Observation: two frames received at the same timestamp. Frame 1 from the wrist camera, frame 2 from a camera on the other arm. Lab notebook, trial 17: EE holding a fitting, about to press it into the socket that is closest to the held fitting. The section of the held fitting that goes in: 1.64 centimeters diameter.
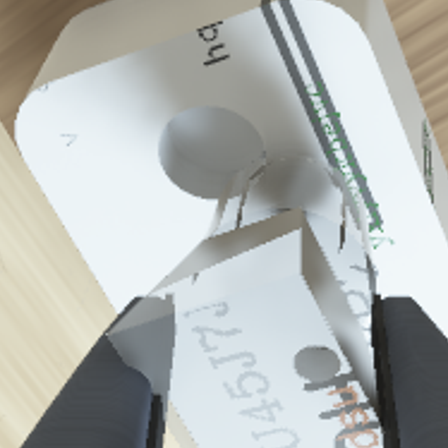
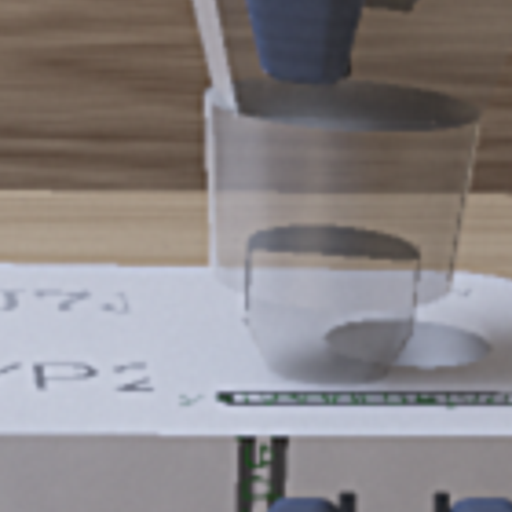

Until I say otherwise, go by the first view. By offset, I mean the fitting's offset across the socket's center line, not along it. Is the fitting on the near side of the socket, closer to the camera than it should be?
No

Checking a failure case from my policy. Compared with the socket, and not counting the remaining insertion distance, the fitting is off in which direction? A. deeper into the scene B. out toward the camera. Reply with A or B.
A
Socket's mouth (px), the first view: [211, 154]
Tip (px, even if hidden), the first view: [295, 189]
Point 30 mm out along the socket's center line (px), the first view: [183, 268]
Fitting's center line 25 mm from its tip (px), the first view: [284, 283]
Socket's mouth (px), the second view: [407, 342]
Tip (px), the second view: [325, 366]
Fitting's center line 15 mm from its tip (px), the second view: [336, 214]
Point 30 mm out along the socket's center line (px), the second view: [429, 44]
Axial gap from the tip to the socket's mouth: 0 mm
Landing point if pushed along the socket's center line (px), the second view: [325, 370]
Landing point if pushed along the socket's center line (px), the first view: [295, 188]
